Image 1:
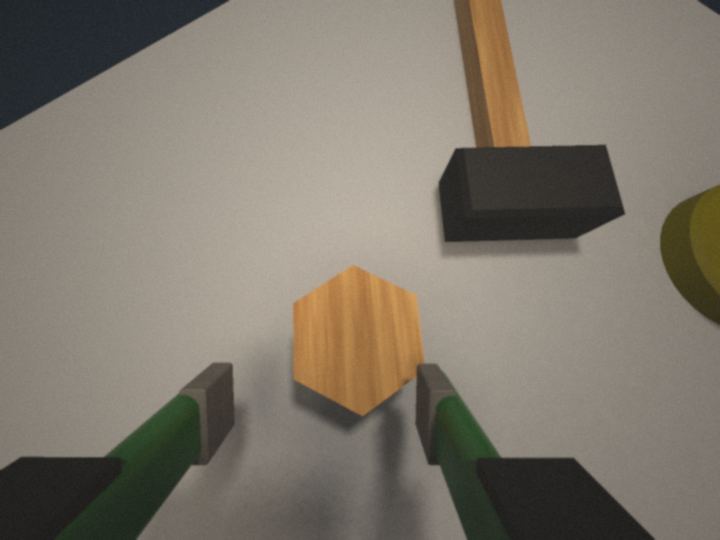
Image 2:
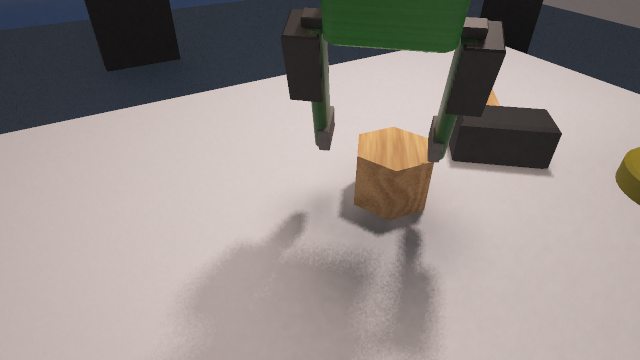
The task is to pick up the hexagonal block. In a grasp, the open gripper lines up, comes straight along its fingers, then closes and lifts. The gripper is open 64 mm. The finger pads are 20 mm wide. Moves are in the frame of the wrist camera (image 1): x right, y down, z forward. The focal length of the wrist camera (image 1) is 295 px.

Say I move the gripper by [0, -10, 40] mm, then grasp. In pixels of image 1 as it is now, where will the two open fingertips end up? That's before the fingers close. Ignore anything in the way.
[270, 338] and [401, 338]

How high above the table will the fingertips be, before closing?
23 mm

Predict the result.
A finger hits the hexagonal block on the way in.
